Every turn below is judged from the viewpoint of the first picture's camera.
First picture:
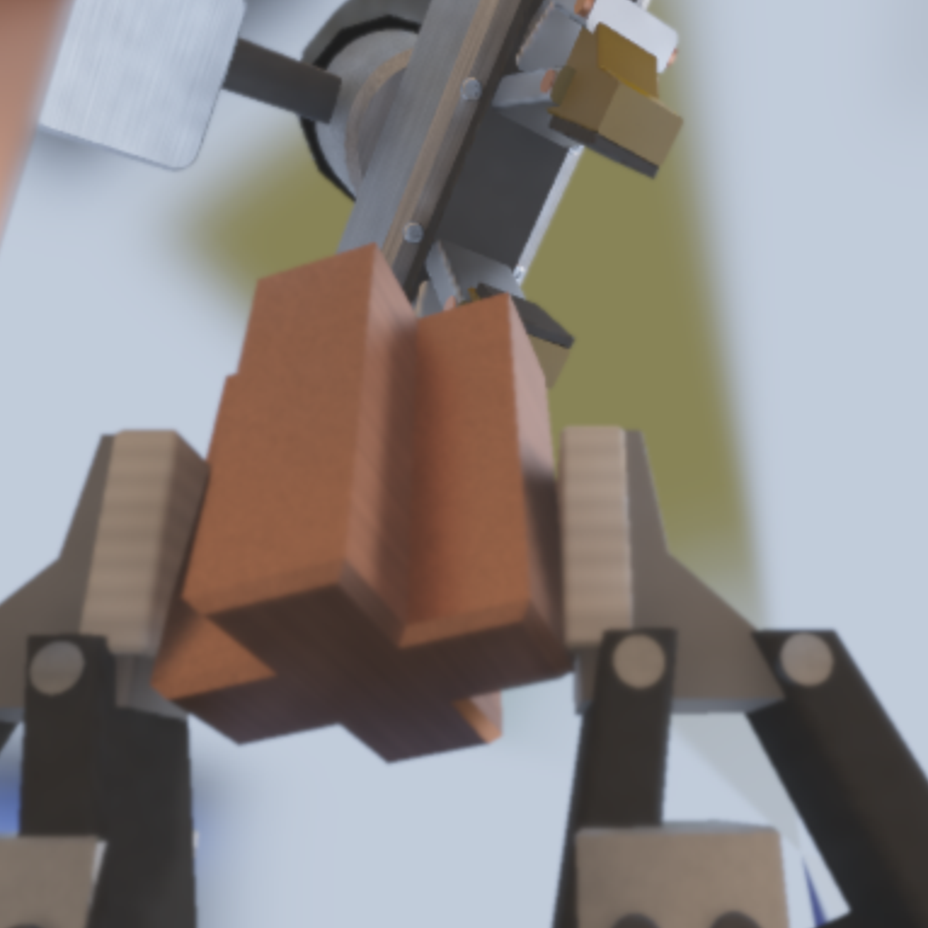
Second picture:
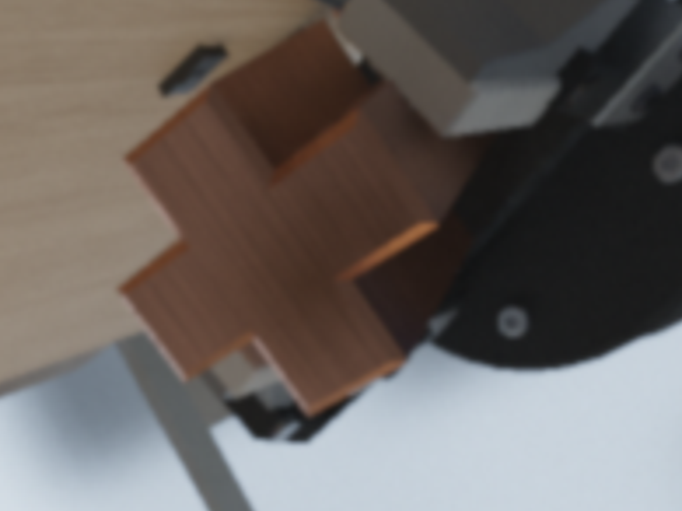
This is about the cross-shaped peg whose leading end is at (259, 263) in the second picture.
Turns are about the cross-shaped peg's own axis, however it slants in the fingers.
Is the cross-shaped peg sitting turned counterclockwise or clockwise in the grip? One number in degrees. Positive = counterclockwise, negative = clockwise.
17.7
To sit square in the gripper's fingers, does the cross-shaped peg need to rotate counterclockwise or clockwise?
clockwise
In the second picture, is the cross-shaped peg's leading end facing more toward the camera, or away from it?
toward
